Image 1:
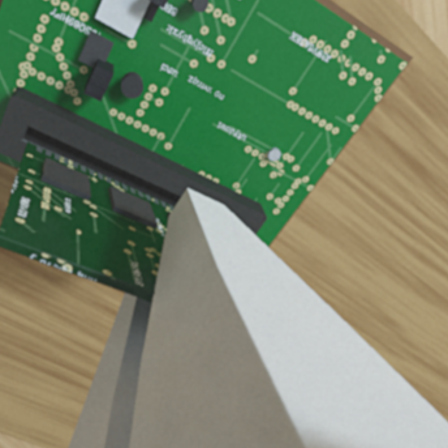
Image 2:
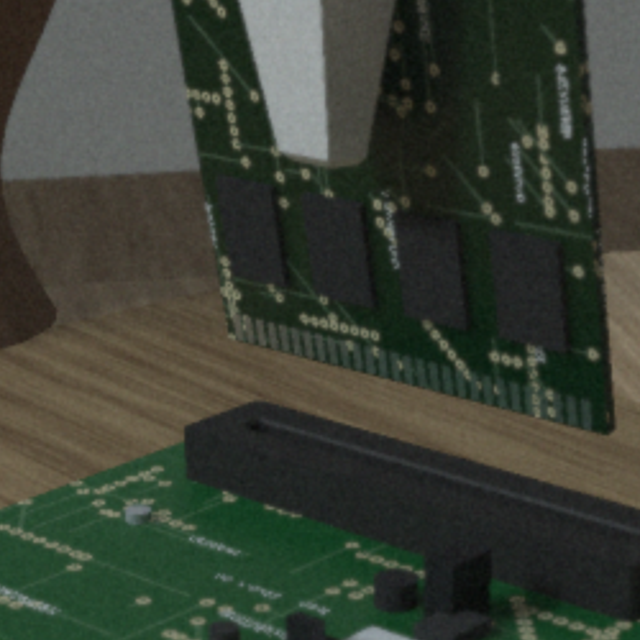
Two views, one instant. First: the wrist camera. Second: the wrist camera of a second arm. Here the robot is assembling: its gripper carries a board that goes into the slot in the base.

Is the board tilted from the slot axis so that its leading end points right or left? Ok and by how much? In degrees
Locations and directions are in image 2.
Right, 7°
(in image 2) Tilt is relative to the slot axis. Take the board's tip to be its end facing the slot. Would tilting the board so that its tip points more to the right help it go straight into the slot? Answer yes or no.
no
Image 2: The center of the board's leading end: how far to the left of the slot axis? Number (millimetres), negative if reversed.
2
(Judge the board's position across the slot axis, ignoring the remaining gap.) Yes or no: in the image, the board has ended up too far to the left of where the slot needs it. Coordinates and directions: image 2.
Yes
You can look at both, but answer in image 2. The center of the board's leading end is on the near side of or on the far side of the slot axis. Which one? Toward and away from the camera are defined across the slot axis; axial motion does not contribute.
Near side
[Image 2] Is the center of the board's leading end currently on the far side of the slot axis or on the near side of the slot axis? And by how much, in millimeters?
Near side, 3 mm
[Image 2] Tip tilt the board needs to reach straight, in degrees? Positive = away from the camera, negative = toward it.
-8°
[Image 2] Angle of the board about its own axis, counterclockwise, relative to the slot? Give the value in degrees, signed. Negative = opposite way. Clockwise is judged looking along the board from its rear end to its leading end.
0
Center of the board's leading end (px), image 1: (148,198)
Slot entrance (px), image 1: (139,185)
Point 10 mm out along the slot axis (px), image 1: (140,204)
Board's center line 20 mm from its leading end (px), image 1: (161,231)
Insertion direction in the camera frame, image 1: [-0.08, -0.59, 0.81]
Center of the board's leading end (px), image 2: (410,382)
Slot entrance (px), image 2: (428,475)
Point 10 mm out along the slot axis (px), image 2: (429,397)
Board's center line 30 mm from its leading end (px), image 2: (380,144)
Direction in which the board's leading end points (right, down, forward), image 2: [0.14, 0.83, 0.54]
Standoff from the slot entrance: 13 mm
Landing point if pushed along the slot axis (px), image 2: (409,482)
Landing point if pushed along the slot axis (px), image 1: (145,174)
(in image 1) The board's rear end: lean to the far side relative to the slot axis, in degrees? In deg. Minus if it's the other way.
-9
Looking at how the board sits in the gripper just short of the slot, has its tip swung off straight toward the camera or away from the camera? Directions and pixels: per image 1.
Its tip has swung 9° away from the camera.
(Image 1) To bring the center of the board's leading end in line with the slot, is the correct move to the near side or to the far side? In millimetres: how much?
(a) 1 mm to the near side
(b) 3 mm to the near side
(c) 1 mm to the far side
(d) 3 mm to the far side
d
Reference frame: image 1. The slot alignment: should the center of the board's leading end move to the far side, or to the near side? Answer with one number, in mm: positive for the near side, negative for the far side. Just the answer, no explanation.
-3
